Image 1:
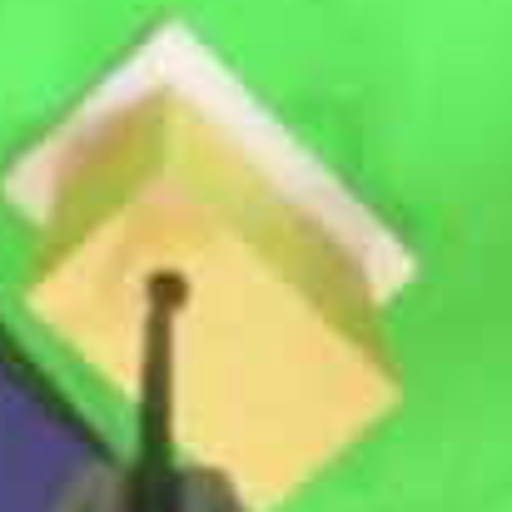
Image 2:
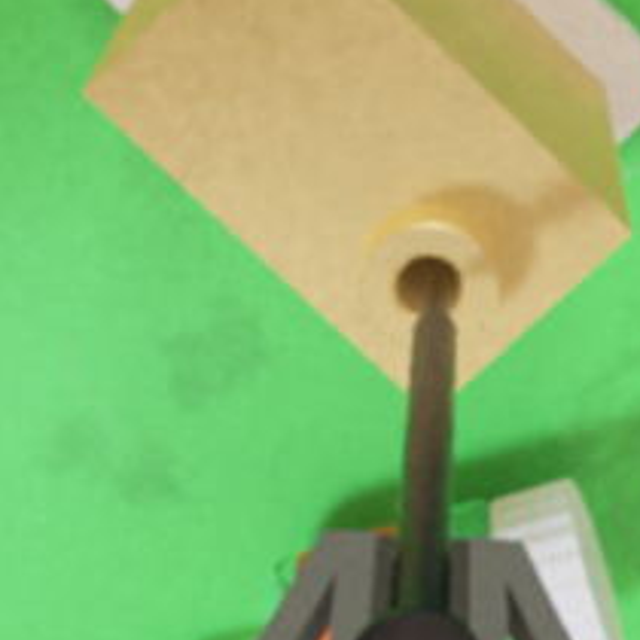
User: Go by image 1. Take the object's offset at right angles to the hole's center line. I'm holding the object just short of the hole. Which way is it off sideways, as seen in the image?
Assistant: Left.
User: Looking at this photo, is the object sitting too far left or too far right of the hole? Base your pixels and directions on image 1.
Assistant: It's sitting too far left.
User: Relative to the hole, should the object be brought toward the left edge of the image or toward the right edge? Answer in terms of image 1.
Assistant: It should be brought toward the right edge.
